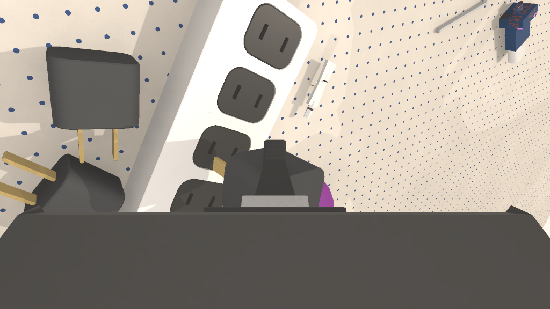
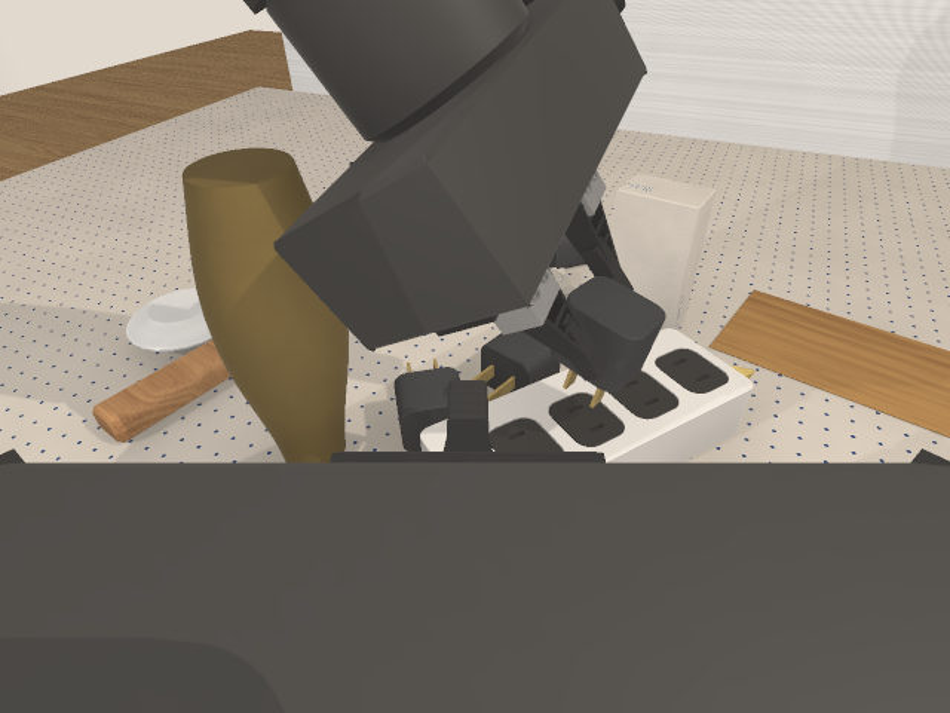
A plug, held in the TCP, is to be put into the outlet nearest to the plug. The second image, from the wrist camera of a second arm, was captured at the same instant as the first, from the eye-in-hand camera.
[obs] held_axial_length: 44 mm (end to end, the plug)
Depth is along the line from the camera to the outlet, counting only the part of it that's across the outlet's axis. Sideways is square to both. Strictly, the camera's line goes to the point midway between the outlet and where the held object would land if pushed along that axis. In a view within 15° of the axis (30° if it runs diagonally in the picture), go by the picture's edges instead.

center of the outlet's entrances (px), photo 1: (223, 150)
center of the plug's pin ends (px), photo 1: (226, 160)
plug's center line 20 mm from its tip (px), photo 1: (254, 178)
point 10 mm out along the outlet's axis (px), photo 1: (232, 159)
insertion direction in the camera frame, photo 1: [-0.53, -0.43, 0.73]
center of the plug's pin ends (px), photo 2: (581, 394)
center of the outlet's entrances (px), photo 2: (585, 418)
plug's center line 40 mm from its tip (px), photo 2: (613, 314)
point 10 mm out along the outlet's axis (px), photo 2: (588, 399)
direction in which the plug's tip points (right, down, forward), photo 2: [-0.14, 0.73, 0.67]
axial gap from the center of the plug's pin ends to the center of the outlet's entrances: 10.6 mm
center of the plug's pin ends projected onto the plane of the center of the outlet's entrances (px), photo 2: (579, 414)
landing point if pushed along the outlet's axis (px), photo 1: (217, 150)
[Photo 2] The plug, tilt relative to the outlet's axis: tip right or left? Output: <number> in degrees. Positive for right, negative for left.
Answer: -10
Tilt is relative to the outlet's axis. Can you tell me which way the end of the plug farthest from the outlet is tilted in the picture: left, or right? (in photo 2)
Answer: Right
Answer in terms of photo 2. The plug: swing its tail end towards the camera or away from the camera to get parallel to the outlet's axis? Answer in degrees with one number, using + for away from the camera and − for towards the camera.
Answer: 2
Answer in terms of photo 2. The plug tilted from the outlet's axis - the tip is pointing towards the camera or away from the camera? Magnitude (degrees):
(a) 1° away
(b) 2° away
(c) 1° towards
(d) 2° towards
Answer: b
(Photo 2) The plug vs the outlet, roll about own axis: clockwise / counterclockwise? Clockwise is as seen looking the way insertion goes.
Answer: counterclockwise
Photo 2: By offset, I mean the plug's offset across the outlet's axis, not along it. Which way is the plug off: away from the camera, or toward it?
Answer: away
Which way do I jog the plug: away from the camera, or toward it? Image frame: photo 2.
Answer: toward
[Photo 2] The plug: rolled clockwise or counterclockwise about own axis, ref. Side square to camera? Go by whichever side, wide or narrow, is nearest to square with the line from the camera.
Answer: clockwise
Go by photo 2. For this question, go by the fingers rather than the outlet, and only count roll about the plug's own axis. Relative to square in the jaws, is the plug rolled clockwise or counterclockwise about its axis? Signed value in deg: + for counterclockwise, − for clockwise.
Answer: -20
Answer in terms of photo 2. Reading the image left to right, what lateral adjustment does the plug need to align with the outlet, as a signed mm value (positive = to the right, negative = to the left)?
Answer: +2.8 mm
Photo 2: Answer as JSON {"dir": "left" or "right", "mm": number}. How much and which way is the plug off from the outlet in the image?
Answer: {"dir": "left", "mm": 2.8}
